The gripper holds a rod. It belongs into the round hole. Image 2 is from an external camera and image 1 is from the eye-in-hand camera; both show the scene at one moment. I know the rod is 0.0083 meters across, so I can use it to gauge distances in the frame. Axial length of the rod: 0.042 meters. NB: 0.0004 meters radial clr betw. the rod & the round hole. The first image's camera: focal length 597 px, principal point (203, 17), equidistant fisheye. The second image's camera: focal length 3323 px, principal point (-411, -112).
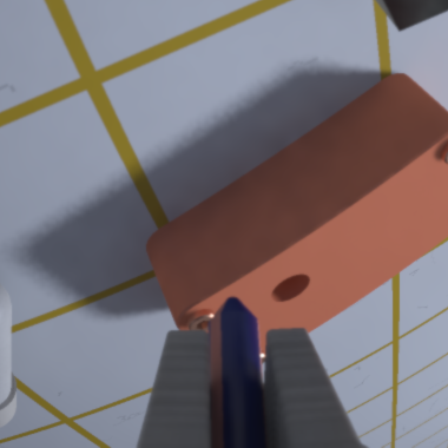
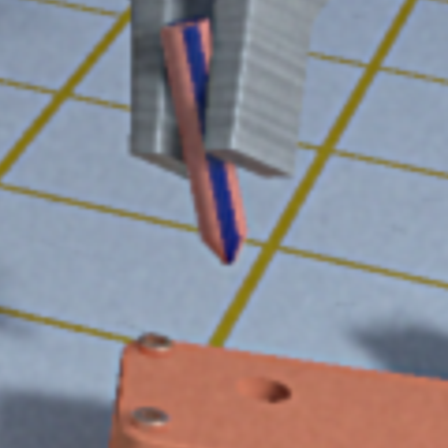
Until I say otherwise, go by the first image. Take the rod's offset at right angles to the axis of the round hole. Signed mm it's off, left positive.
10.7 mm

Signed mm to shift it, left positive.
-10.7 mm

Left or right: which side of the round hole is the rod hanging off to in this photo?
left

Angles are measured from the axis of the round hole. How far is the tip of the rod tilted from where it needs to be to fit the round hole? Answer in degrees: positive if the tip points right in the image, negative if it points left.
+19°

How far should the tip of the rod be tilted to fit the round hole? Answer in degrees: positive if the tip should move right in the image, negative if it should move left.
-19°

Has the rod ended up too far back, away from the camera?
No
